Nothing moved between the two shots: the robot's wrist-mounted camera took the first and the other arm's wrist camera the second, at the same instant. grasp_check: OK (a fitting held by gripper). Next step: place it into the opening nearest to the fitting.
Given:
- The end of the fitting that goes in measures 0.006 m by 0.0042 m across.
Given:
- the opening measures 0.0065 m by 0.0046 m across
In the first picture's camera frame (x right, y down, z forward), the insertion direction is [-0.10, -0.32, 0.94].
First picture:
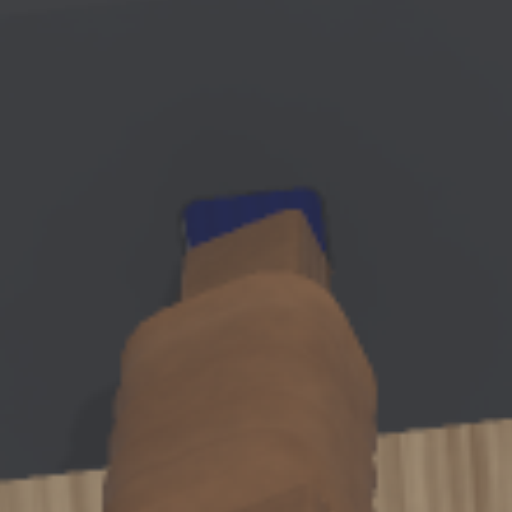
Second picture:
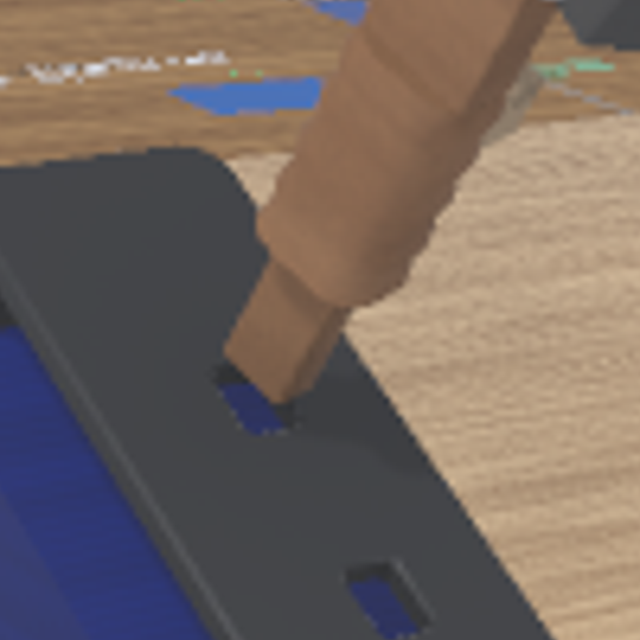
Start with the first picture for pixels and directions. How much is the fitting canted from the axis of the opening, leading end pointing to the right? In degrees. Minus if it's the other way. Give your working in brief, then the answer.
Leading end at (258, 263)
20 mm back along its center line: (243, 461)
If it were straight, that would be at (269, 444)
The difference has a component of 26.6 px to the left
At about 23.89 px/mm, that's 26.6 / 23.89 = 1.1 mm
Its tail end leans asin(1.1 / 20) = 3° that way, so its leading end points to the right
=> +3
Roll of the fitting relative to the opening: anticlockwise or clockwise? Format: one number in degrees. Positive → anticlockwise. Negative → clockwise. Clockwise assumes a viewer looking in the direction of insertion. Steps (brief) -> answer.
Across its leading end, its midline runs from (199, 287) to (317, 239)
Matched to the opening, that would run from (193, 270) to (322, 257)
So it's rolled about 18° anticlockwise
=> +18
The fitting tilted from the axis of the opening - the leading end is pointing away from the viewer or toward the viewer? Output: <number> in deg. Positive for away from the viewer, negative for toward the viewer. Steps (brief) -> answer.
Leading end at (258, 263)
20 mm back along its center line: (243, 461)
If it were straight, that would be at (269, 444)
The difference has a component of 15.6 px away from the viewer
At about 21.72 px/mm, that's 15.6 / 21.72 = 0.7 mm
Its tail end leans asin(0.7 / 20) = 2° that way, so its leading end points toward the viewer
=> -2
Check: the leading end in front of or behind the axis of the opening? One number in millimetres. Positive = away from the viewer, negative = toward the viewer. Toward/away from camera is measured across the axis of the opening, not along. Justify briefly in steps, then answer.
The first picture: leading end at (258, 263), opening at (255, 242)
The second picture: leading end at (267, 369), opening at (256, 396)
Let g be the gap along the axis, d the offset away from the first picture's camera, and s the offset to the right in the first picture
s ≈ 0.1 mm
In the first picture it looks 1.0 mm out along the axis: 0.37 g + 0.93 d = 1.0
In the second picture it looks 2.0 mm out along the axis: 0.75 g + 0.44 d + 0.49 s = 2.0
Solving: g = 2.6 mm, d = 0.1 mm
=> +0.1
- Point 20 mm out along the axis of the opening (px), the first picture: (265, 417)
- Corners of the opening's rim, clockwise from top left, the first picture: (180, 205), (318, 188), (329, 279), (192, 295)
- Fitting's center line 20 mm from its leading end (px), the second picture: (374, 170)
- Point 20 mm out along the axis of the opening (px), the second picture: (345, 189)
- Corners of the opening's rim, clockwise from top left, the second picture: (208, 369), (261, 360), (304, 423), (250, 433)
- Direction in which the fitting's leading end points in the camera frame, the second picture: [-0.37, 0.56, 0.74]
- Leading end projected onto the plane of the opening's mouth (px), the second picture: (256, 395)
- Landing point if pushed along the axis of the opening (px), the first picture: (257, 242)
